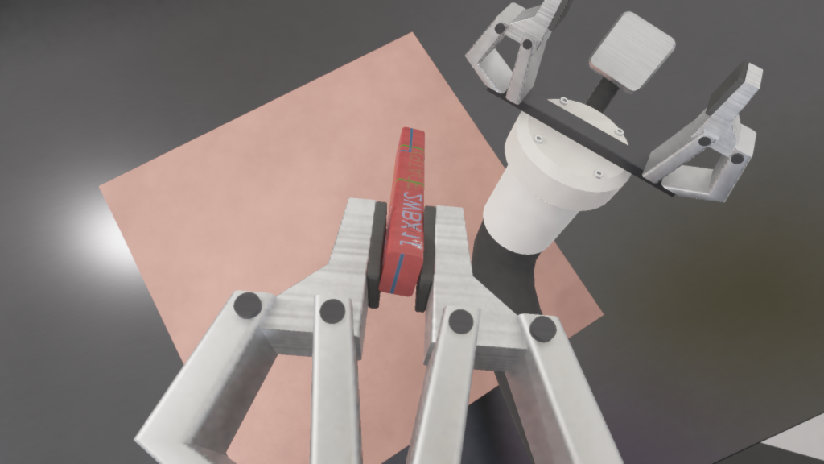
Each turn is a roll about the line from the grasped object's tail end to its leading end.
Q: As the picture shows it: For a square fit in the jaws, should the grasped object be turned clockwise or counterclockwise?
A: counterclockwise
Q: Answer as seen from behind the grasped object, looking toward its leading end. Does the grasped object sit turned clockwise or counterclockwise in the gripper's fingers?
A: clockwise
